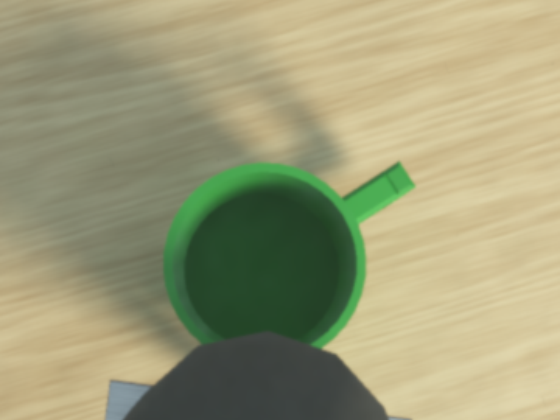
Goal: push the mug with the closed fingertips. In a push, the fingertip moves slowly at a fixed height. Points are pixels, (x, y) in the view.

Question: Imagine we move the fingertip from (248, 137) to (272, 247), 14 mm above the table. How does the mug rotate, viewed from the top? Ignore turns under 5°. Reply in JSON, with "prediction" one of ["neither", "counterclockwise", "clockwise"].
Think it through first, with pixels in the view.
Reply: In the view, it goes mostly down.
The center of mass is at (275, 260).
The push's line passes through the center of mass.
Pushing down, through the center of mass, slides it with almost no turn.
Answer: {"prediction": "neither"}
